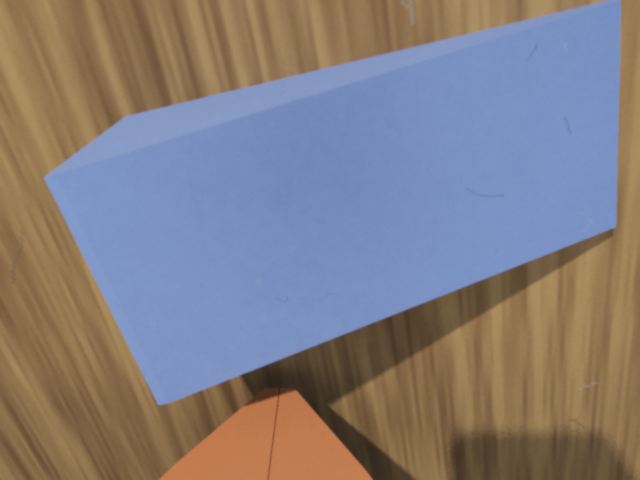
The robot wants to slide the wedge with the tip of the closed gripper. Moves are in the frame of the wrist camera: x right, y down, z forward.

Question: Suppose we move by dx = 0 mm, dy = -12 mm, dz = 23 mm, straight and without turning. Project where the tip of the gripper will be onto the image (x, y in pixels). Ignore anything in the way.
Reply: [288, 338]

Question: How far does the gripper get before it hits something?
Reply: About 14 mm
